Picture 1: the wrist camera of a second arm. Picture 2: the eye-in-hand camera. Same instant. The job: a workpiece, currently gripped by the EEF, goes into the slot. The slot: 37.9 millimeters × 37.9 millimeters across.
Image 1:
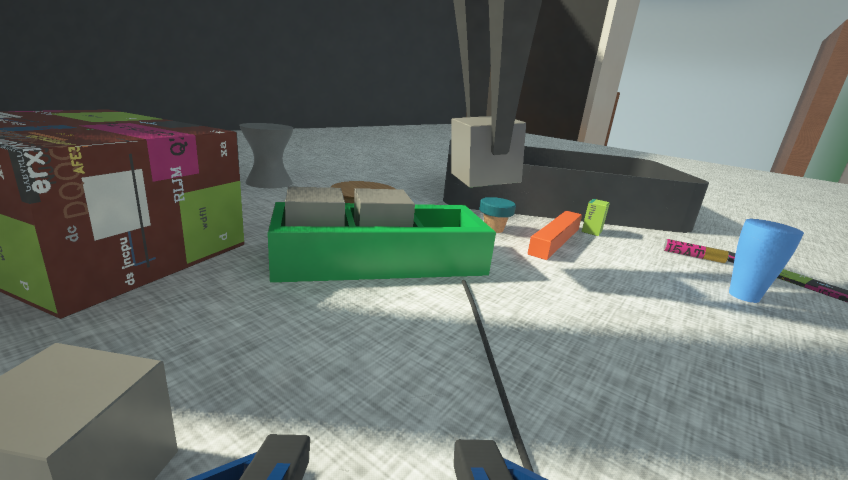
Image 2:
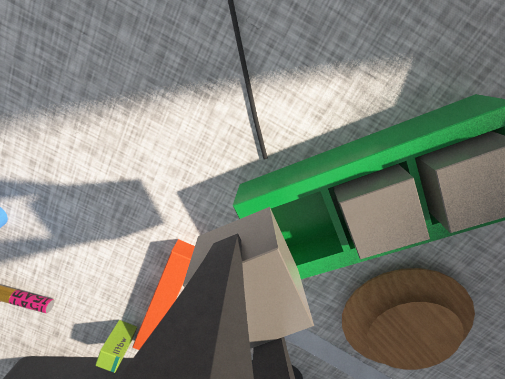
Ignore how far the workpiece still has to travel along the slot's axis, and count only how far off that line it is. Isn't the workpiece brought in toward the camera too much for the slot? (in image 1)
Yes
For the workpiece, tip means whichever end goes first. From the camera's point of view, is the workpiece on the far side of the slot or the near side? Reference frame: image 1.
The near side
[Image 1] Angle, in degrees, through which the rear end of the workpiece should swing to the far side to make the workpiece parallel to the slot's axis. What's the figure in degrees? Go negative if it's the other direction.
4
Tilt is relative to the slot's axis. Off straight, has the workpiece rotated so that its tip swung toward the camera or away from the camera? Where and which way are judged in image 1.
Away from the camera
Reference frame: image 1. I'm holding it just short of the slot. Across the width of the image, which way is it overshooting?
To the right.
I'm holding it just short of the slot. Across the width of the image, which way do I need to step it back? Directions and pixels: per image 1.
To the left.
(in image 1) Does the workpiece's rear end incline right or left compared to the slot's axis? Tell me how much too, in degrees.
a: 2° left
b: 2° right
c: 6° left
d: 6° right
c
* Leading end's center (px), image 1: (485, 177)
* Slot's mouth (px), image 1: (444, 217)
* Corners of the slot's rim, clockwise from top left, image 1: (410, 208), (461, 209), (481, 226), (424, 226)
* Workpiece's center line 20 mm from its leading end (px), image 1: (486, 145)
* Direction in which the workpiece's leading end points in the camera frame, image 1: [0.02, 0.91, 0.41]
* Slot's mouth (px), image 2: (297, 233)
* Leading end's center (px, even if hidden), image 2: (249, 252)
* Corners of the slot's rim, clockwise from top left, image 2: (250, 215), (320, 191), (343, 251), (277, 271)
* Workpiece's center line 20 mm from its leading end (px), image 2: (249, 280)
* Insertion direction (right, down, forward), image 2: [0.09, -0.38, 0.92]
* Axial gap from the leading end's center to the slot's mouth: 31.3 mm
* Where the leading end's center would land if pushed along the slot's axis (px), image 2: (254, 218)
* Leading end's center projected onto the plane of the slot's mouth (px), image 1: (477, 225)
